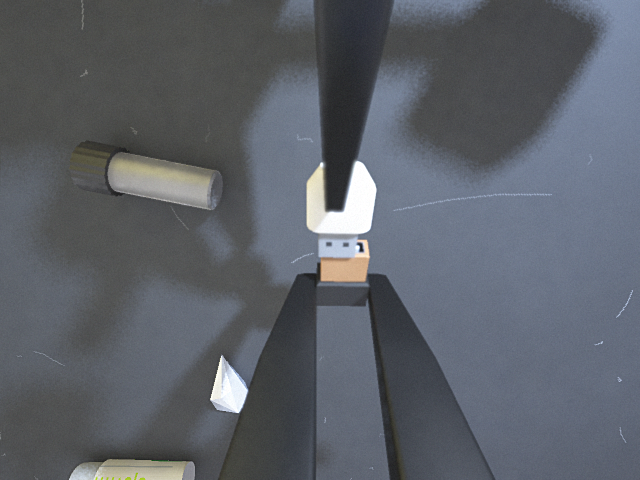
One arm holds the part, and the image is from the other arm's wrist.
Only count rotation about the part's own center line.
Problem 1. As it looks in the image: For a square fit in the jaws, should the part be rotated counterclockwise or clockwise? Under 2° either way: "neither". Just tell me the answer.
neither
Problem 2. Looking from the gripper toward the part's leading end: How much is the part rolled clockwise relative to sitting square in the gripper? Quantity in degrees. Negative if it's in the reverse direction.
0.0
